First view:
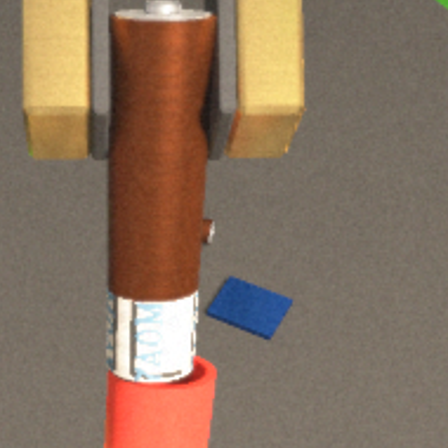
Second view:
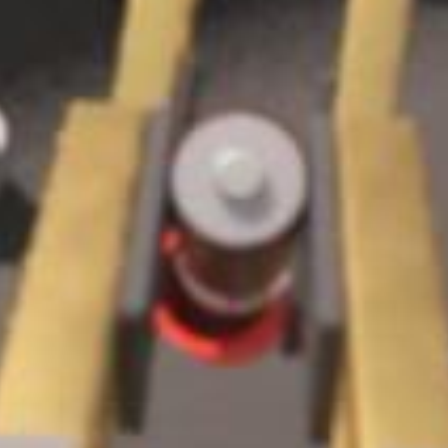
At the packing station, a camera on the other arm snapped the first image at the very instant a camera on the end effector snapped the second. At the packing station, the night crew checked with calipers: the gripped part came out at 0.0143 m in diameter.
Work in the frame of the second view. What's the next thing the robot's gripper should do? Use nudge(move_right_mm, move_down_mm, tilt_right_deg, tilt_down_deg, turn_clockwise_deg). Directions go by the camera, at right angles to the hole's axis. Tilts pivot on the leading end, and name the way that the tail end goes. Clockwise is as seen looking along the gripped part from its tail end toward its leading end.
nudge(-2.6, 3.2, -3, 3, 0)
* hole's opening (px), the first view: [161, 368]
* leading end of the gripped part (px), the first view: [149, 365]
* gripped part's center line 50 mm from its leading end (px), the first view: [162, 13]
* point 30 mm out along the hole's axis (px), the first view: [177, 179]
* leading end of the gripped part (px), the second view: [234, 258]
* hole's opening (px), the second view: [215, 284]
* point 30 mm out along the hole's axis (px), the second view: [202, 260]
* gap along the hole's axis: 2 mm
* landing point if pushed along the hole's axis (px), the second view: [235, 259]
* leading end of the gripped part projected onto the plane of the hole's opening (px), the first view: [148, 375]
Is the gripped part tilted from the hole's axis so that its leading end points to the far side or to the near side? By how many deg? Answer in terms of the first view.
far side, 3 degrees
